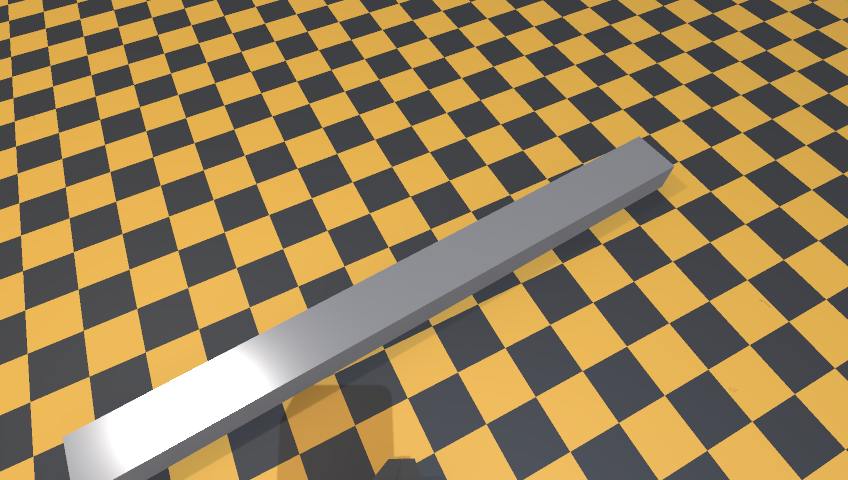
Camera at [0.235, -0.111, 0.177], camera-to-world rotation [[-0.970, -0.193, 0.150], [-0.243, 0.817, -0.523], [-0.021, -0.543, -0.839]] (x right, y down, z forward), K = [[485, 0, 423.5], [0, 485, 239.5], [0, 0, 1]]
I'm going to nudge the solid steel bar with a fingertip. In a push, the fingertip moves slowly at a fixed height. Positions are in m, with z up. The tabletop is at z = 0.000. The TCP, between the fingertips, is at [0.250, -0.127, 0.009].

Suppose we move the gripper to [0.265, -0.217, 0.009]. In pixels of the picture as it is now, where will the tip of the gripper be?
[425, 236]

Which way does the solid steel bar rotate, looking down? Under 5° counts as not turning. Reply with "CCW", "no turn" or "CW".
no turn
